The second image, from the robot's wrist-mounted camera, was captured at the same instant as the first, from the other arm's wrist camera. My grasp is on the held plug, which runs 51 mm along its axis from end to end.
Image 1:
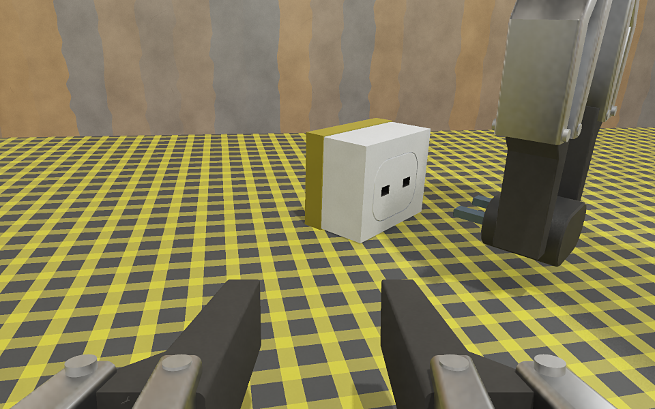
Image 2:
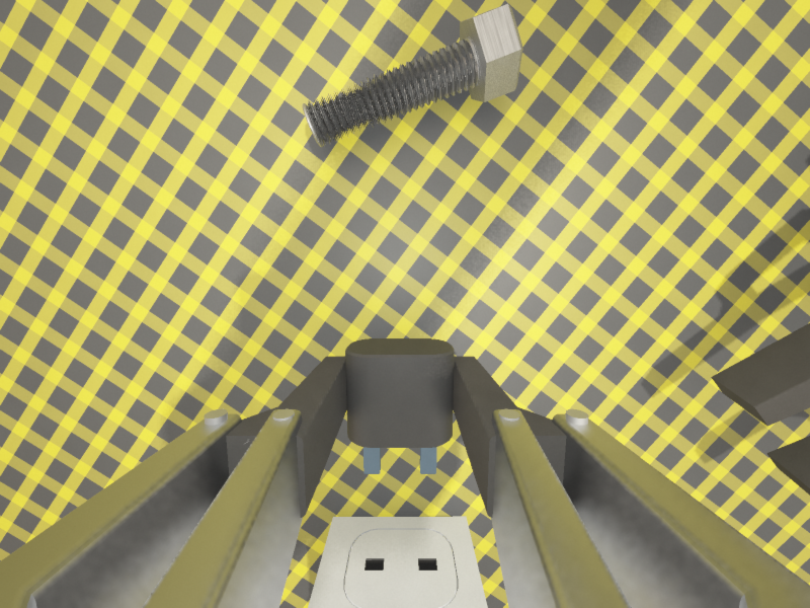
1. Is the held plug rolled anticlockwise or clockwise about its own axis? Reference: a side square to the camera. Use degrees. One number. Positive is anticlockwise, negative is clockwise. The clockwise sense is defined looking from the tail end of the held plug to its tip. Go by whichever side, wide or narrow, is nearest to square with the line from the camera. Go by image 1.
21
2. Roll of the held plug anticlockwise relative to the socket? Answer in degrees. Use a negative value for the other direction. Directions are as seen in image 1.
0
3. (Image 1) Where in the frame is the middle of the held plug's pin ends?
[465, 205]
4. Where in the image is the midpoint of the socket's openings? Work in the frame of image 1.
[396, 186]
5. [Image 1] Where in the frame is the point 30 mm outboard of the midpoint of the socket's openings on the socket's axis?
[444, 199]
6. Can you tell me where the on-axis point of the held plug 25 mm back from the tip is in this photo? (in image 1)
[514, 218]
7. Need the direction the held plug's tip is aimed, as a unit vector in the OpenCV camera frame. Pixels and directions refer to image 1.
[-0.76, -0.26, 0.60]
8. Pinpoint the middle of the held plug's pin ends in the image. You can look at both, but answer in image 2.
[400, 471]
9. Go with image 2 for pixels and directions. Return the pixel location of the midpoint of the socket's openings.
[401, 564]
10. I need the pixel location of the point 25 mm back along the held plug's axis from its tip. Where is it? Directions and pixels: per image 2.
[400, 411]
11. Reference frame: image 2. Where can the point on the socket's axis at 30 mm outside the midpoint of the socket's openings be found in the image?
[400, 498]
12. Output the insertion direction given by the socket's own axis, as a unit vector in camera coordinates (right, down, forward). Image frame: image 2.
[0.00, 0.99, 0.14]
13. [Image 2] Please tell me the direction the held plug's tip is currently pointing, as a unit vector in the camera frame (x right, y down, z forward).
[0.00, 0.99, 0.14]
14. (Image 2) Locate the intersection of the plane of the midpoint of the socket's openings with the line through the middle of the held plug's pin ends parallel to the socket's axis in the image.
[400, 564]
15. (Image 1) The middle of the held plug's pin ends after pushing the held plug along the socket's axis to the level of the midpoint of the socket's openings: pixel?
[396, 186]
